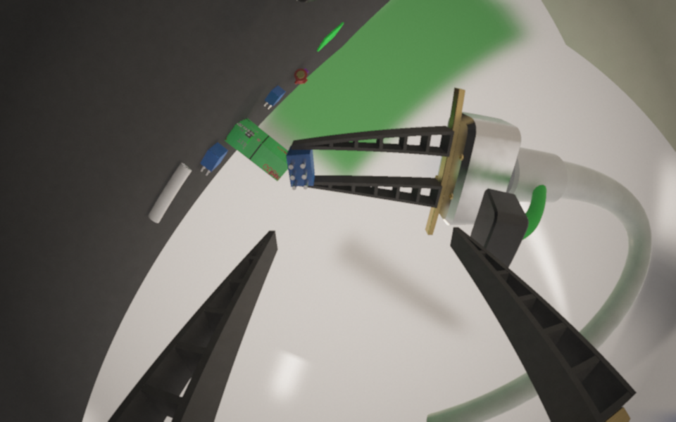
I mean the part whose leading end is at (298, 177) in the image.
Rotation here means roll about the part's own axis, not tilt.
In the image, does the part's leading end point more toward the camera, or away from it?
toward
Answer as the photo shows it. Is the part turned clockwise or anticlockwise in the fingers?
anticlockwise
